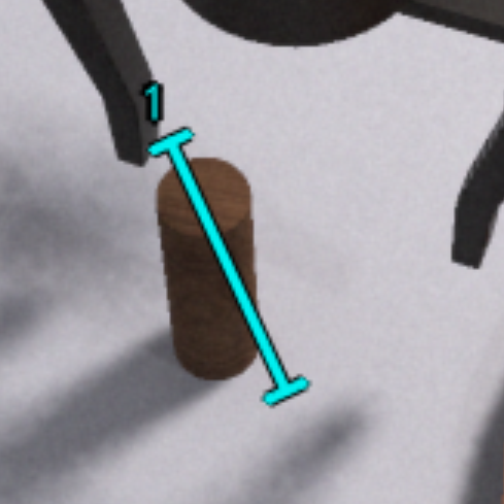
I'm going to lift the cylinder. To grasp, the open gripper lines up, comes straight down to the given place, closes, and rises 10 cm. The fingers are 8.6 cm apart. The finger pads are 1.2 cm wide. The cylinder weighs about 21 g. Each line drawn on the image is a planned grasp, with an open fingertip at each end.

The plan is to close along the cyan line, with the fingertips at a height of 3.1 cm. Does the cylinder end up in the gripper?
Yes.
